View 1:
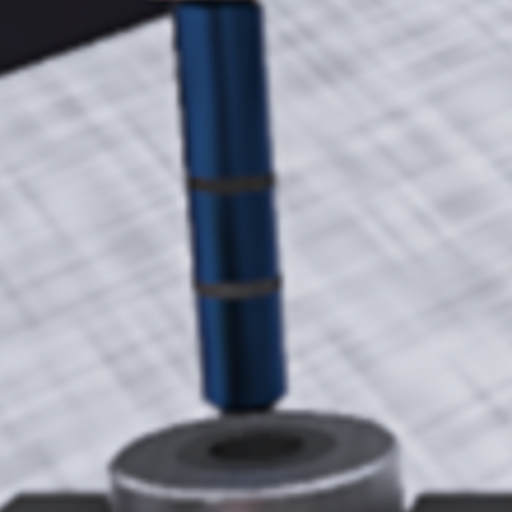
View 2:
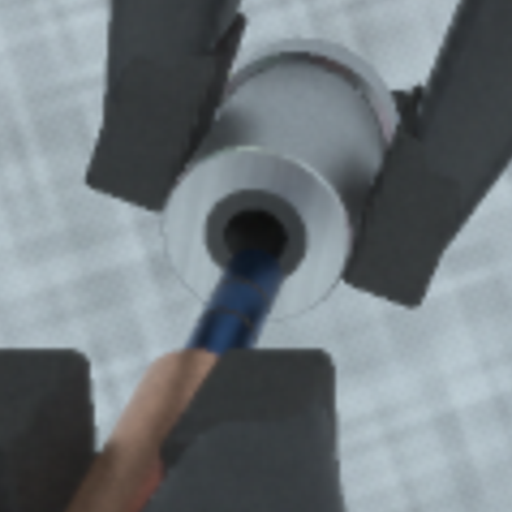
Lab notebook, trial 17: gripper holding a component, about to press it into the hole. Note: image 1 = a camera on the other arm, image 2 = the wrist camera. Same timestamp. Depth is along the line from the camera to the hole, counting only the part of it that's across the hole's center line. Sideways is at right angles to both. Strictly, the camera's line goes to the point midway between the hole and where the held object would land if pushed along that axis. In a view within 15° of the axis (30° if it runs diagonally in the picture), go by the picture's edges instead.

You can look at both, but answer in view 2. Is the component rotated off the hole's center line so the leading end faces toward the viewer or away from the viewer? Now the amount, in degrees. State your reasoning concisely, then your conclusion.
If it were straight, the component would be seen about 26° from end-on
It's seen about 25° from end-on
Its rear end leans 26 - 25 = 1° toward the viewer, so its leading end points away from the viewer
Answer: 1 degree away
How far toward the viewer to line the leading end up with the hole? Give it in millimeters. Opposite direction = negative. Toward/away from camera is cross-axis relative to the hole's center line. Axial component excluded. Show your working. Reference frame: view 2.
View 2: leading end at (255, 272), hole at (255, 237)
View 1: leading end at (246, 407), hole at (257, 447)
Let g be the gap along the axis, d the offset away from view 2's camera, and s the offset to the right in view 2
s ≈ 1.6 mm
In view 2 it looks 3.5 mm out along the axis: 0.42 g + 0.91 d - 0.01 s = 3.5
In view 1 it looks 3.1 mm out along the axis: 0.96 g + 0.27 d + 0.1 s = 3.1
Solving: g = 2.3 mm, d = 2.8 mm
Answer: 2.8
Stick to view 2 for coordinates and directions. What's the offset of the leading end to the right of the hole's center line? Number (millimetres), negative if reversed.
1.6
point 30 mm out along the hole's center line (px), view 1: (225, 26)
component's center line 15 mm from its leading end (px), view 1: (232, 206)
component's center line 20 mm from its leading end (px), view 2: (217, 353)
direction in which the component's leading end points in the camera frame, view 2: [0.01, -0.38, 0.92]
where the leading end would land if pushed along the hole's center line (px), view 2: (259, 264)
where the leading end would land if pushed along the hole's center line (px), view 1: (248, 436)
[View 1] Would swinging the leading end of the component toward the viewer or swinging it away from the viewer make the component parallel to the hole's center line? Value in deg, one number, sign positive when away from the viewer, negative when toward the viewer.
-1
